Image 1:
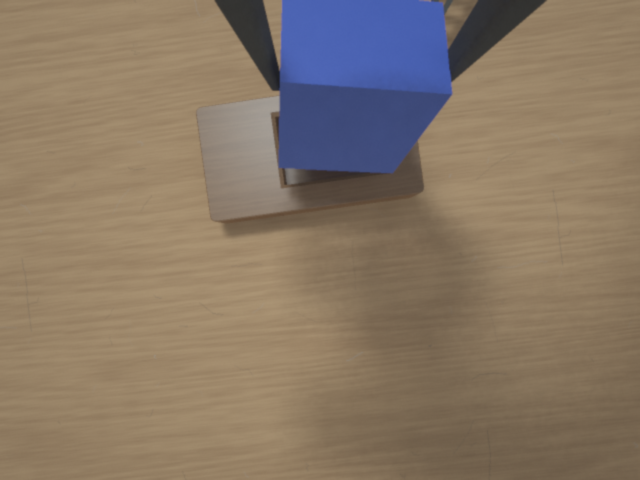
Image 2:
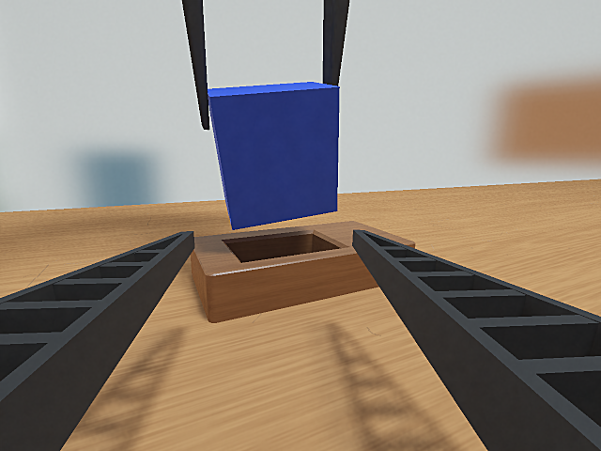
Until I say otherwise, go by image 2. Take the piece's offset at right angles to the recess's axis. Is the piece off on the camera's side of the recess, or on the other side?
the other side
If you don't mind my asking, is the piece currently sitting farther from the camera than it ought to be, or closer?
farther
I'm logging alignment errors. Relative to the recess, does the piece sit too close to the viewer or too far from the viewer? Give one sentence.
It sits too far from the viewer.
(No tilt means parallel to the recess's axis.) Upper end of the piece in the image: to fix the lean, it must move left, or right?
right
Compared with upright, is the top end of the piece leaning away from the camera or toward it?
toward
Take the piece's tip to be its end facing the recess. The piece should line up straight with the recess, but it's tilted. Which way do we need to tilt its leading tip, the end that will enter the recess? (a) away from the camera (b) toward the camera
b
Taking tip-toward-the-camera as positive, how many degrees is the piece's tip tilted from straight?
-15 degrees
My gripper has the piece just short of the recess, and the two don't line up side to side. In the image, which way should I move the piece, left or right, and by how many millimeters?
Right, 2.6 mm
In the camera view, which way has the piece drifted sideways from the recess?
To the left
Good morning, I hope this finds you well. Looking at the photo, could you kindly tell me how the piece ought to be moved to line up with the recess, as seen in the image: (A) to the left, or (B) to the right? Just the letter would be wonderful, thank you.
B
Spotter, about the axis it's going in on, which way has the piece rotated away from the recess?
Clockwise
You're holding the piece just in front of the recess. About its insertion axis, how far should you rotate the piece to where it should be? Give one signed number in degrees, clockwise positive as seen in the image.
-8°
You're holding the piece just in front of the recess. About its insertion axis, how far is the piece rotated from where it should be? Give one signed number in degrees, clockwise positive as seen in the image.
+8°
